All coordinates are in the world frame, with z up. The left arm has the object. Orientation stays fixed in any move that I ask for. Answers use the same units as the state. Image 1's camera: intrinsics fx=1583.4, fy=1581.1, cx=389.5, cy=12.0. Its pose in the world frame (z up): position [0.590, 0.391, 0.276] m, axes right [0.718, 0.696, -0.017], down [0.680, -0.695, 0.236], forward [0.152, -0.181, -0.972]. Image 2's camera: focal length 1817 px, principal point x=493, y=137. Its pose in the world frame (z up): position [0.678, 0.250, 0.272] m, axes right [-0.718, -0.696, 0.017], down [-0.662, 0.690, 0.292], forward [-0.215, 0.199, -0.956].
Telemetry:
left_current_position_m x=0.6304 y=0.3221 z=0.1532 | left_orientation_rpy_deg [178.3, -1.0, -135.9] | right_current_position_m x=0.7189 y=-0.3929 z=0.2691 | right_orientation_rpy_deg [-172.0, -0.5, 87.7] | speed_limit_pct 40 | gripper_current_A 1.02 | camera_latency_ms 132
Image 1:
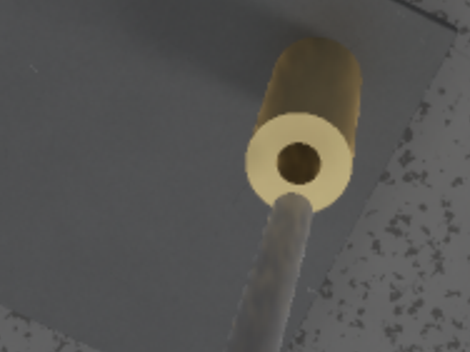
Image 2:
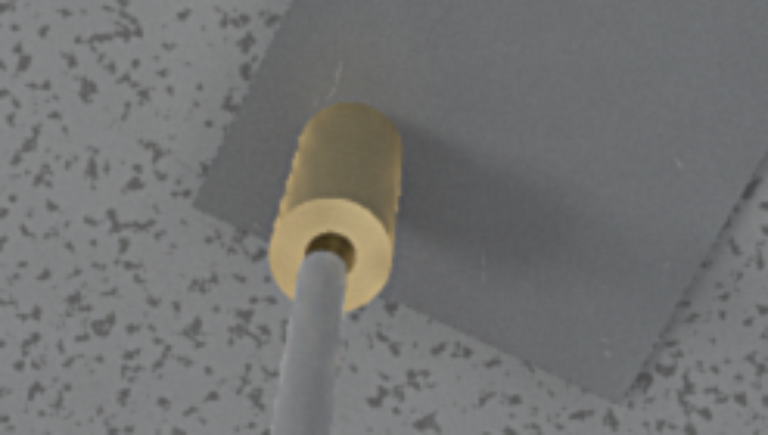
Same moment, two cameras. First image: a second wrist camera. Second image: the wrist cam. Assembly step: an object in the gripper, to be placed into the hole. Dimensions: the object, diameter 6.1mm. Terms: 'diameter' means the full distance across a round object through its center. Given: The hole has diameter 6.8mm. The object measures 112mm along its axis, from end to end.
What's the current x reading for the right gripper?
0.7189 m
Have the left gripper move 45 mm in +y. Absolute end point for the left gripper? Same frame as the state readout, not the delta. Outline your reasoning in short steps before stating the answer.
Now at x=0.6304 y=0.3221 z=0.1532
Move by x=0.0000 y=0.0450 z=0.0000
x: 0.6304 + 0.0000 = 0.6304
y: 0.3221 + 0.0450 = 0.3671
z: 0.1532 + 0.0000 = 0.1532
Final answer: x=0.6304 y=0.3671 z=0.1532
